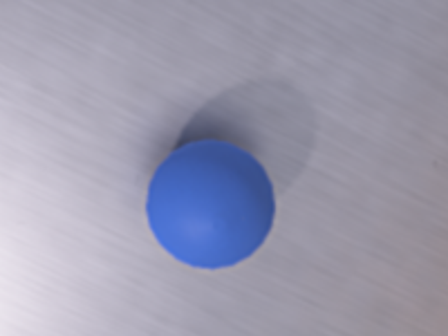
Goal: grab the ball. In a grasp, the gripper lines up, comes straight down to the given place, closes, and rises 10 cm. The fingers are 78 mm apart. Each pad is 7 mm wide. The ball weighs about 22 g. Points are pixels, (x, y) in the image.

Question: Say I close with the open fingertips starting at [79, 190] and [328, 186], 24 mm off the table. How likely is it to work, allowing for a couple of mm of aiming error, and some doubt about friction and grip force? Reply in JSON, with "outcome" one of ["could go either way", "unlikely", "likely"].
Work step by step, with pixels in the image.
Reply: Way in: clear.
The fingers overlap it by 17 mm from their tips.
Width at the pads: 38 mm
Once gripped, the pads press on it about 15° from head-on.
Weight: about 22 g
Center of mass: [209, 204], 6 mm horizontally from the middle of where it's gripped
The pads can hold that.
Answer: {"outcome": "likely"}
